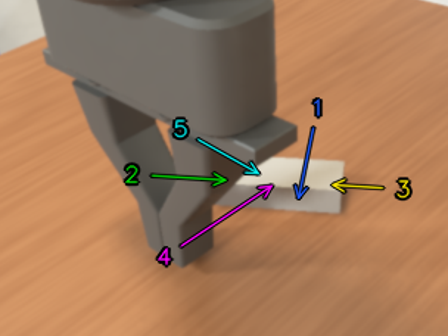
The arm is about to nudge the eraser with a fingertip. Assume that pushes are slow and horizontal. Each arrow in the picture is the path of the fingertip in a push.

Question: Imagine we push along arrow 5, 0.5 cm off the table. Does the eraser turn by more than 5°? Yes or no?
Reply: Yes
